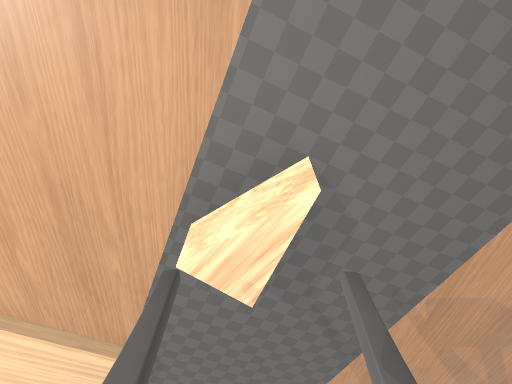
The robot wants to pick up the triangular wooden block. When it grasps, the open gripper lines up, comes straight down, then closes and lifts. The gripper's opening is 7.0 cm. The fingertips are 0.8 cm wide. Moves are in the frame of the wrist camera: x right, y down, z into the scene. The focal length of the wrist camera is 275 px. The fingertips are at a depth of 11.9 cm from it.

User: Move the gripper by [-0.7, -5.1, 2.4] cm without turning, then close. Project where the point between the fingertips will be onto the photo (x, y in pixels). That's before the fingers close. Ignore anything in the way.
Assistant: [246, 163]

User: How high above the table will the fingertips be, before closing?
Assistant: 2.6 cm

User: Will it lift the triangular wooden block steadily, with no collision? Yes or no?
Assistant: No

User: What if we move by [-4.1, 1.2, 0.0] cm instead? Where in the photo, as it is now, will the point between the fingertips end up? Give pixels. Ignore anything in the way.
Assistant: [164, 304]

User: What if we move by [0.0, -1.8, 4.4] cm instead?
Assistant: [259, 222]

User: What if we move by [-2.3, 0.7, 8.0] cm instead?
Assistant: [226, 251]

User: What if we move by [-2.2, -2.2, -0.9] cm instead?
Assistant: [205, 227]

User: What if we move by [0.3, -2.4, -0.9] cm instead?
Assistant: [268, 221]

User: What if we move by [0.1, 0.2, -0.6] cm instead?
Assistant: [262, 285]

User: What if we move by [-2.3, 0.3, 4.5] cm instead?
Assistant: [221, 257]
